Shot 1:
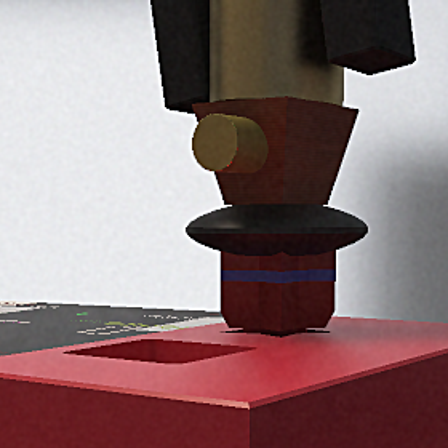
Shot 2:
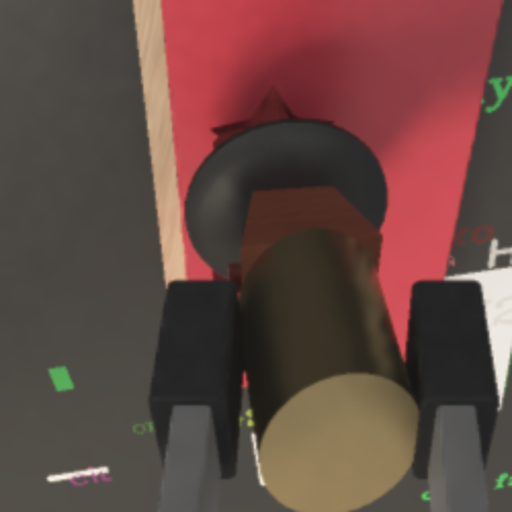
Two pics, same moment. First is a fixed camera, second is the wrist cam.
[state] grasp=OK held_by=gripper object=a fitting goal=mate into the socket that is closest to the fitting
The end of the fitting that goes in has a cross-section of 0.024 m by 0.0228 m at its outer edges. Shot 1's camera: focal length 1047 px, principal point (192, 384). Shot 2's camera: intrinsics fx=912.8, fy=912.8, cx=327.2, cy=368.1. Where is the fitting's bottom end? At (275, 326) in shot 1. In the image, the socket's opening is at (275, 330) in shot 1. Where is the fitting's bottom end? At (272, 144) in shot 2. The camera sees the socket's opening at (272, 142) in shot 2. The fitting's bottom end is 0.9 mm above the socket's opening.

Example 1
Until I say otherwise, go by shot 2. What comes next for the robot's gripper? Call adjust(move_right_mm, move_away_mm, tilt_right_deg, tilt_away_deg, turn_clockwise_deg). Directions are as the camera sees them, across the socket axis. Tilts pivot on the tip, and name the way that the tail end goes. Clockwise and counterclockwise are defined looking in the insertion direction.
adjust(0.0, 0.0, 0, 0, 0)
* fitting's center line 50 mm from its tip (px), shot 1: (278, 83)
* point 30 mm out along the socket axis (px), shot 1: (277, 186)
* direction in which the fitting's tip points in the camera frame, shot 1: [0.00, 0.99, 0.16]
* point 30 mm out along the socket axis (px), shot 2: (295, 244)
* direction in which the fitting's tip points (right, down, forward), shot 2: [-0.17, -0.76, 0.63]
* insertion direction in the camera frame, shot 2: [-0.17, -0.76, 0.63]
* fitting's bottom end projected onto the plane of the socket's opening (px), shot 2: (272, 142)
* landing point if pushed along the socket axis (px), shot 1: (275, 330)
